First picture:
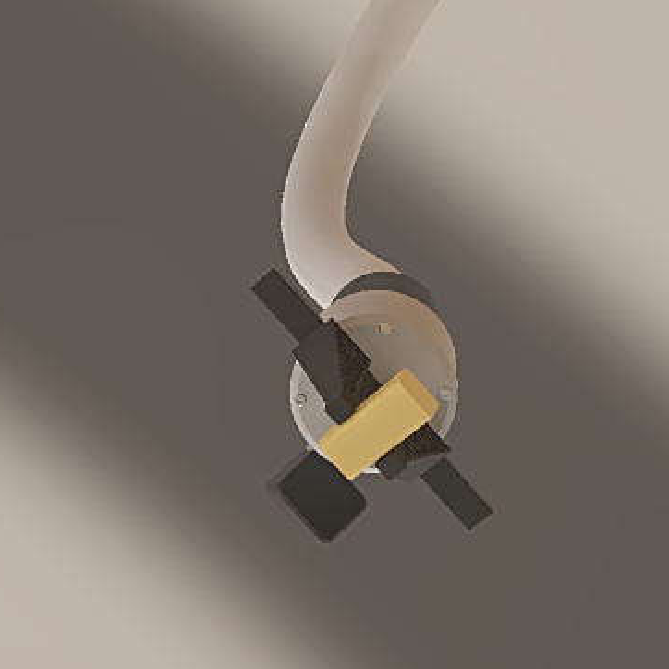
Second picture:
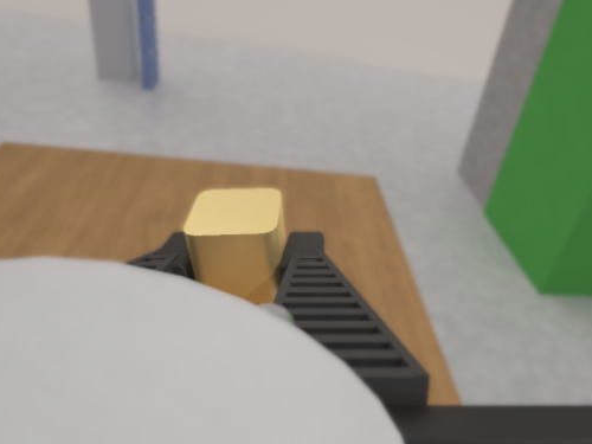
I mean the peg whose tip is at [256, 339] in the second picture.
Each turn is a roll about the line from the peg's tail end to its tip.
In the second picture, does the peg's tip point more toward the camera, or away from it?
away

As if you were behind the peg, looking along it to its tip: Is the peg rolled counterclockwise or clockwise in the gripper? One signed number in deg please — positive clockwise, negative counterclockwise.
-5
